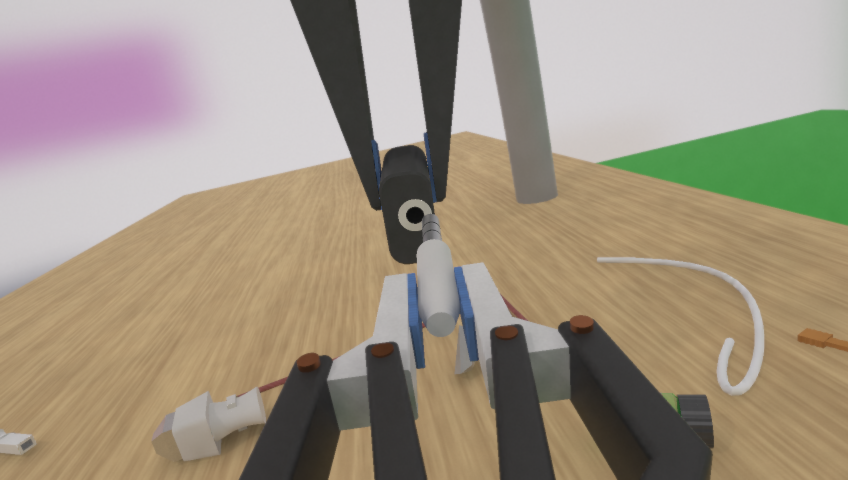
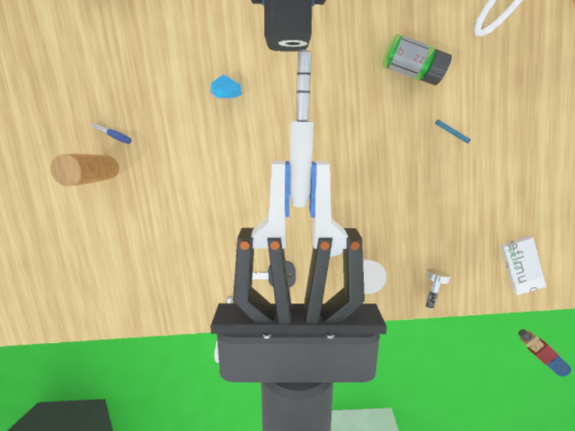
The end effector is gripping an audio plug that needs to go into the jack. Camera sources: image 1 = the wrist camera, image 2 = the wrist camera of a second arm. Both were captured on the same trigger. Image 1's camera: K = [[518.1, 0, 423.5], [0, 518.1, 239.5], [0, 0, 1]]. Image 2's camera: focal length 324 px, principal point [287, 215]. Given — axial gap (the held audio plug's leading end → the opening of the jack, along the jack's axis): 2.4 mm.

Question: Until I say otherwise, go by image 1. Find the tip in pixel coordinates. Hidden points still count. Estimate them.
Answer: [430, 221]
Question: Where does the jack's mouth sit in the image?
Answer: [415, 215]
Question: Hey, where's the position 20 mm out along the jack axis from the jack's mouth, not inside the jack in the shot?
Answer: [416, 235]
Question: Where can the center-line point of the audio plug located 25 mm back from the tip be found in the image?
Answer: [433, 248]
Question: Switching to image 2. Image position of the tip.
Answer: [304, 50]
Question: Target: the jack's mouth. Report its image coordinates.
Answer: [292, 43]
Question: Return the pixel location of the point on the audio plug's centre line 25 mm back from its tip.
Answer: [302, 110]
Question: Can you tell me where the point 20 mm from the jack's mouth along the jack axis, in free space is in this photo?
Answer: [292, 93]
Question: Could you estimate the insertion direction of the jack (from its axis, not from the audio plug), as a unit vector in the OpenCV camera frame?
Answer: [0.01, -0.95, -0.30]
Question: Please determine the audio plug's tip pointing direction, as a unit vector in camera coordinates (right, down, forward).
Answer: [0.02, -0.95, -0.30]
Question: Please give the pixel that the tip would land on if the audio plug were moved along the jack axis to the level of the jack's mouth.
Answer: [304, 44]
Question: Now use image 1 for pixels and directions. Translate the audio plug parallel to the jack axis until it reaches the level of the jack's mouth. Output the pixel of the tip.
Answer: [430, 218]
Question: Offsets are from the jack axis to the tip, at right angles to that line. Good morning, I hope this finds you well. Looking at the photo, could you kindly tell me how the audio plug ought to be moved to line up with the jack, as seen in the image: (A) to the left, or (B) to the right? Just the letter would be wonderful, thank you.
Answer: A
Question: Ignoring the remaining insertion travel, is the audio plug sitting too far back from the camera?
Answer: Yes.
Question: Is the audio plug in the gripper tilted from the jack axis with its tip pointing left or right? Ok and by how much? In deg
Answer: 0.7 deg right
